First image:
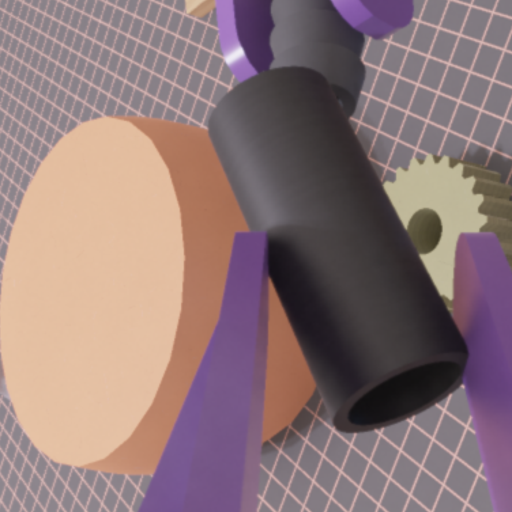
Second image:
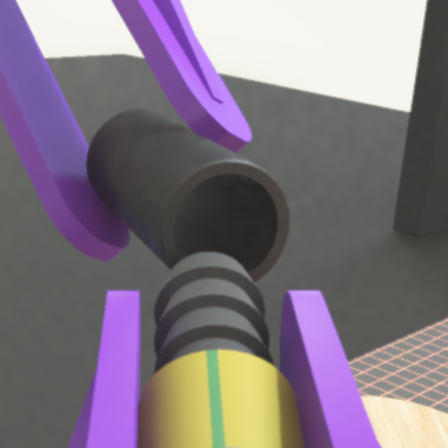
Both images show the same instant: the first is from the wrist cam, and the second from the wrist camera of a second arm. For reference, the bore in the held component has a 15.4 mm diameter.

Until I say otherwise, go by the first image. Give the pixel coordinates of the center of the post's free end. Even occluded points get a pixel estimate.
[317, 106]
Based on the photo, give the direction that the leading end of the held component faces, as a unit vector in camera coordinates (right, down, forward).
[-0.37, -0.78, 0.51]
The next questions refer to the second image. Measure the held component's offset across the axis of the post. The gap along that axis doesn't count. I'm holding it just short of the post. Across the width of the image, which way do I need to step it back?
To the left.
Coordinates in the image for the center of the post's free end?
[207, 287]
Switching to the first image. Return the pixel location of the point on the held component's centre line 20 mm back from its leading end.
[320, 218]
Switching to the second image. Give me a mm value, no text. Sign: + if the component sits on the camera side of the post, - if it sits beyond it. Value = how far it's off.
7
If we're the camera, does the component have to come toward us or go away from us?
away from us
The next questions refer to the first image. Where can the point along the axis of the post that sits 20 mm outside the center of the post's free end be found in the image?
[318, 218]
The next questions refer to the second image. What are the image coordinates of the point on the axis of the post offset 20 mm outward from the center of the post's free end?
[202, 216]
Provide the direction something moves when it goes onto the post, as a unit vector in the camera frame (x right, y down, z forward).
[0.00, 0.51, -0.86]
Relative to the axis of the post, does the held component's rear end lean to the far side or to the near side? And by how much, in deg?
Far side, 14°
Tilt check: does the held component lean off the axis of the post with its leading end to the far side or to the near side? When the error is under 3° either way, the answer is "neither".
Near side
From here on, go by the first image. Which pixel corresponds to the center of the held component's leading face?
[269, 111]
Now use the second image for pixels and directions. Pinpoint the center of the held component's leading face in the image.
[226, 227]
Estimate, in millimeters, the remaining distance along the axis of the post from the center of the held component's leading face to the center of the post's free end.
4 mm
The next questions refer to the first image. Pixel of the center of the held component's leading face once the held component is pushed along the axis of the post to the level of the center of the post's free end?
[269, 91]
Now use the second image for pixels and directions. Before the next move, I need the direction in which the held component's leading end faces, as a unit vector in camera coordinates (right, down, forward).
[0.27, 0.26, -0.93]
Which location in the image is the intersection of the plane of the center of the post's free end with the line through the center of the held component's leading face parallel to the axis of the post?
[228, 241]
